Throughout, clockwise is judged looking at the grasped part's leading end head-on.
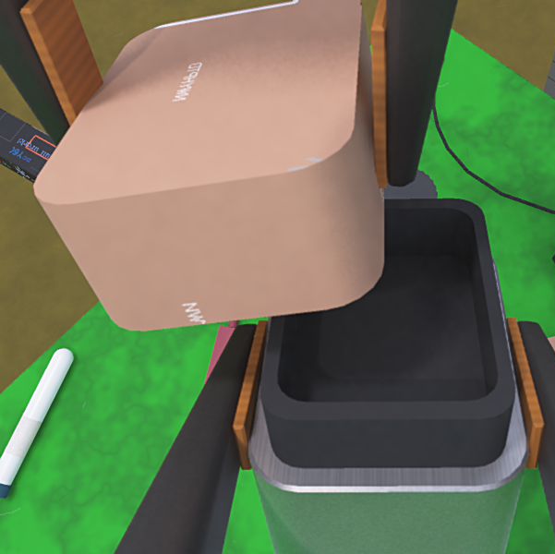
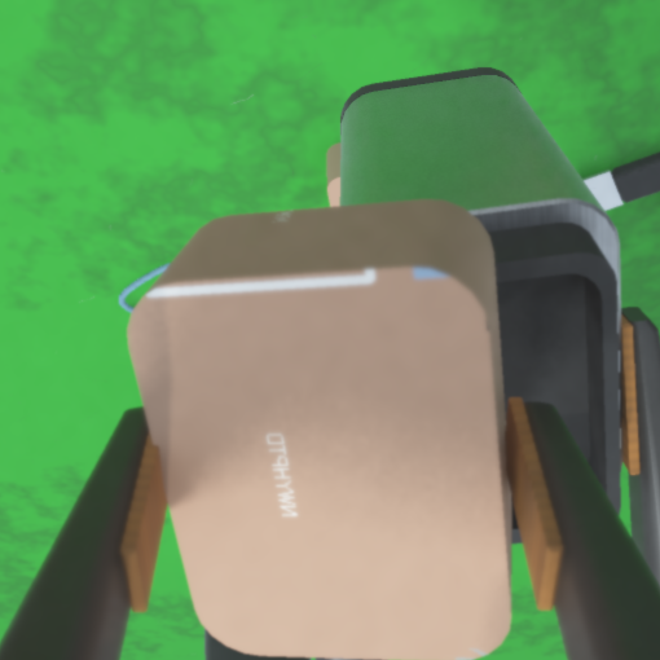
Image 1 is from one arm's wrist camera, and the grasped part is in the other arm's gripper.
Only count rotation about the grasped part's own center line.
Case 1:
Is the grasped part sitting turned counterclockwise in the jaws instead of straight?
No
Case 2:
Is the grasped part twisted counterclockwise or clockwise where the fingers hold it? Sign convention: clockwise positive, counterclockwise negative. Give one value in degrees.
+7
